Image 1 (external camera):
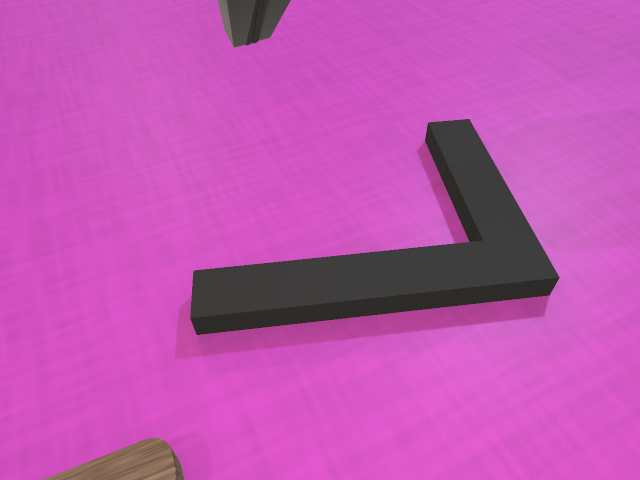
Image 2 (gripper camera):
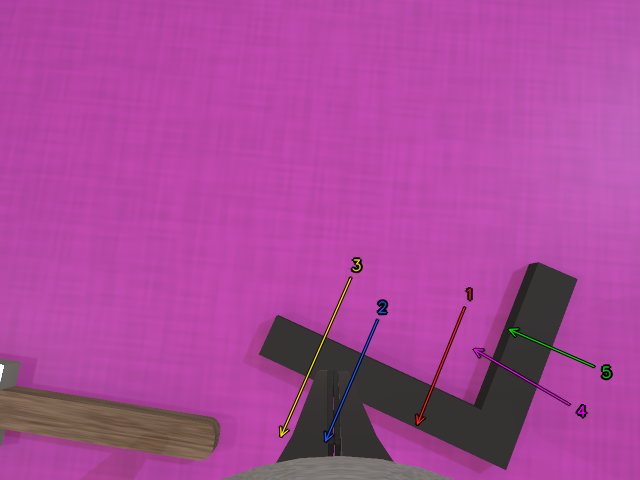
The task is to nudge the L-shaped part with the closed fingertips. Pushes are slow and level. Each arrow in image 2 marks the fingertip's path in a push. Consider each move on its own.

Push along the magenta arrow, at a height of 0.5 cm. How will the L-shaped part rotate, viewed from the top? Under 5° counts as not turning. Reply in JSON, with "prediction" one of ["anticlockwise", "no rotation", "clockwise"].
{"prediction": "anticlockwise"}

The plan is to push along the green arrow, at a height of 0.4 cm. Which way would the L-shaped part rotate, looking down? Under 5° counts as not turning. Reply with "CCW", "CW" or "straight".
CCW
